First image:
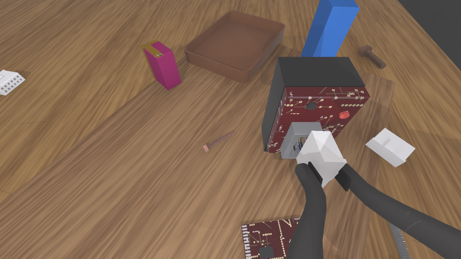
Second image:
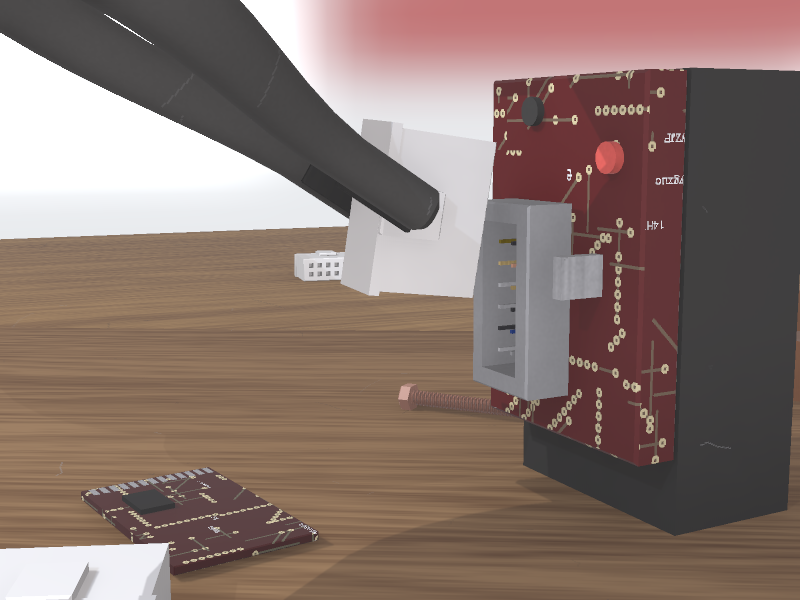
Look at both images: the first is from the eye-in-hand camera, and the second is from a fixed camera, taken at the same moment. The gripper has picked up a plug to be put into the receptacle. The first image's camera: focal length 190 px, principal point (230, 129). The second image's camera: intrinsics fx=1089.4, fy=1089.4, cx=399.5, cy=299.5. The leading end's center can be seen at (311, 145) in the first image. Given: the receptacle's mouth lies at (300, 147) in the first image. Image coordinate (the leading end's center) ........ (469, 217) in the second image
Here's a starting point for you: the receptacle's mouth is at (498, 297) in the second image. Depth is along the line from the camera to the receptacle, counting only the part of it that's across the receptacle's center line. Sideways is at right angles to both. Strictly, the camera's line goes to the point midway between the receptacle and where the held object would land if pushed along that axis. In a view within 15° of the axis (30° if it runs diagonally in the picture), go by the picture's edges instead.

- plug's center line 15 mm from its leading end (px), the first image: (319, 166)
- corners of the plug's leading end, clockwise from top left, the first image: (311, 130), (330, 130), (311, 158), (296, 158)
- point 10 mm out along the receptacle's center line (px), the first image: (303, 160)
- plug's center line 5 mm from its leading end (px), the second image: (446, 214)
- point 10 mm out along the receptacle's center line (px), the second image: (453, 302)
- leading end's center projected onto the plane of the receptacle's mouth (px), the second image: (501, 215)
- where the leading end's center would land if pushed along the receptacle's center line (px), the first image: (308, 136)
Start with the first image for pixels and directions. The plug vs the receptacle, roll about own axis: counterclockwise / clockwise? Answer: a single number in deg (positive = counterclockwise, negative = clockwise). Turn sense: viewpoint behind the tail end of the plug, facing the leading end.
-3
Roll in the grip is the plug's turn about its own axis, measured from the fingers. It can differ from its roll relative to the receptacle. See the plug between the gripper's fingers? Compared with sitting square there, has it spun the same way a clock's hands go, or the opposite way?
It has spun the same way as a clock's hands, by 3°.
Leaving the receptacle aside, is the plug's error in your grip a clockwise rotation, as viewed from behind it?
Yes
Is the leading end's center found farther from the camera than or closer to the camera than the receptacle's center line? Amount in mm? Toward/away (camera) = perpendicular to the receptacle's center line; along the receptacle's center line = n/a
14.0 mm closer
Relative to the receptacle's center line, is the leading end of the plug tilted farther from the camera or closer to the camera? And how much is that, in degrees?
7° farther
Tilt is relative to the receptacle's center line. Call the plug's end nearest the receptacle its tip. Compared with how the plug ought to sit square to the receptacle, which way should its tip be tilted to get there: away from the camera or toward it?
Toward it
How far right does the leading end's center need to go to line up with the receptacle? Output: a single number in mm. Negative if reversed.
-7.0
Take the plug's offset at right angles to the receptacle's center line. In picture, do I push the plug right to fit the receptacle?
No
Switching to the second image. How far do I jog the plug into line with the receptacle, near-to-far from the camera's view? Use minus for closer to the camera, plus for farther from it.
+2.8 mm
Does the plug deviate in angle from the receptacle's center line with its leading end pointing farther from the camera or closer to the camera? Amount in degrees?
2° farther
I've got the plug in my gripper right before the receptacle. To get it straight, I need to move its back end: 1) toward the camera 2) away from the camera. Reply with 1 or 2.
2
